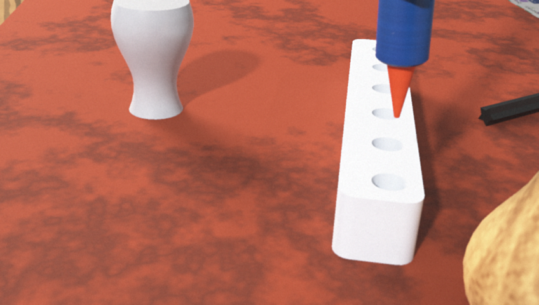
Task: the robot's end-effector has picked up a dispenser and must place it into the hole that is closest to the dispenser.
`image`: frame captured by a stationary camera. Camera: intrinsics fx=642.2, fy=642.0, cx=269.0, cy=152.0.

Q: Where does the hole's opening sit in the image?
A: (389, 181)
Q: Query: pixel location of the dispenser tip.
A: (396, 116)
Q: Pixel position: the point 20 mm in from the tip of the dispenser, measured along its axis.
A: (400, 69)
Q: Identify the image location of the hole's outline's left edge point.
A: (371, 179)
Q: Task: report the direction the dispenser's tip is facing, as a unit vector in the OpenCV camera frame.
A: [0.02, 0.88, 0.47]
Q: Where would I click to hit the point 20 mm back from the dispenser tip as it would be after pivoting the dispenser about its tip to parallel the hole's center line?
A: (403, 68)
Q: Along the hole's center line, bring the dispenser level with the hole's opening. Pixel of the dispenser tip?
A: (387, 180)
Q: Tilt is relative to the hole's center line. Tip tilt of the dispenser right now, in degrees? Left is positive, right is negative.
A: -3°
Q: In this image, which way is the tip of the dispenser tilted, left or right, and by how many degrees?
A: Right, 3 degrees
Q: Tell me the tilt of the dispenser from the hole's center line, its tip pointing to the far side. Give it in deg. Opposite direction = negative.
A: 2
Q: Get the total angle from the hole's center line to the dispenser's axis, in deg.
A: 3°
